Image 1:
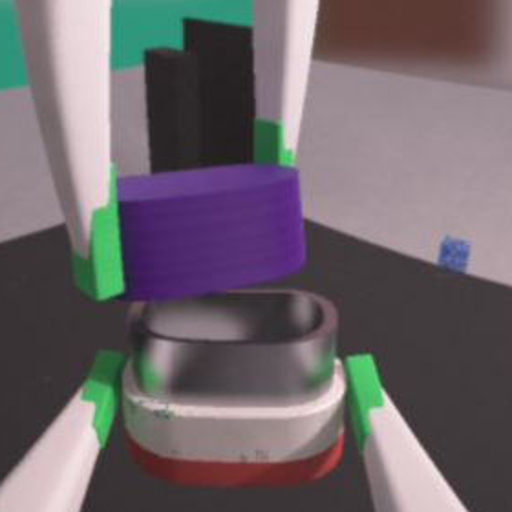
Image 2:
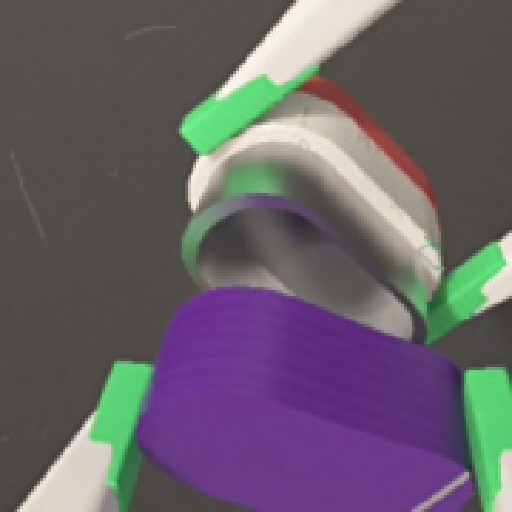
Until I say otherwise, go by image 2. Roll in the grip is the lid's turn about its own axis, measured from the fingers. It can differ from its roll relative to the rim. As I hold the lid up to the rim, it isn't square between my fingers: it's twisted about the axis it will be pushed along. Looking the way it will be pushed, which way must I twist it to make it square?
Counterclockwise
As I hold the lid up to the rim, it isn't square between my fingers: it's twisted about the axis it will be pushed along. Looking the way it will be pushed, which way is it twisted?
Clockwise
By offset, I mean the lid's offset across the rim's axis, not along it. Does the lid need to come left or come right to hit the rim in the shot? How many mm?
Left, 3.9 mm
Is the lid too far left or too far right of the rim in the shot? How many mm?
Right, 3.9 mm
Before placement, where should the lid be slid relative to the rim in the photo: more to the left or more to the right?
It should be slid more to the left.
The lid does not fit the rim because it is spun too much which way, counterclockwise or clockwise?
counterclockwise
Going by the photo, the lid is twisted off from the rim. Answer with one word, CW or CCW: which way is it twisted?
CCW
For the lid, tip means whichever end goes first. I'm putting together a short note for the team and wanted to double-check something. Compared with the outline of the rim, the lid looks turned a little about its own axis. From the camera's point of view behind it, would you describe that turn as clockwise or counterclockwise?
Counterclockwise
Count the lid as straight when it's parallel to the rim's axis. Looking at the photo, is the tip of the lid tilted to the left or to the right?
To the left.
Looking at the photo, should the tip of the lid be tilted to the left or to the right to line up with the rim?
To the right.
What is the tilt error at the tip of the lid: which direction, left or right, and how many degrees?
Left, 1.7°
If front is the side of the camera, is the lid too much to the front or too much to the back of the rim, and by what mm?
Too much to the back, 8.8 mm.
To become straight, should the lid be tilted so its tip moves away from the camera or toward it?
It should be tilted so its tip moves away from the camera.
